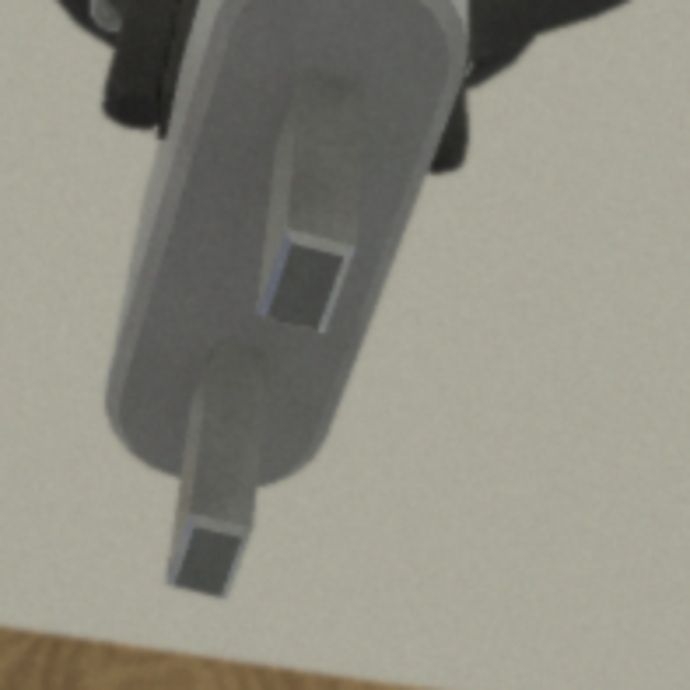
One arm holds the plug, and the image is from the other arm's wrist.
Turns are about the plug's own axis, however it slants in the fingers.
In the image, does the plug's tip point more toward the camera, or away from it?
Toward
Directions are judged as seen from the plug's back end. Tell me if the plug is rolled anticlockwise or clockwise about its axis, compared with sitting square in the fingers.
Anticlockwise
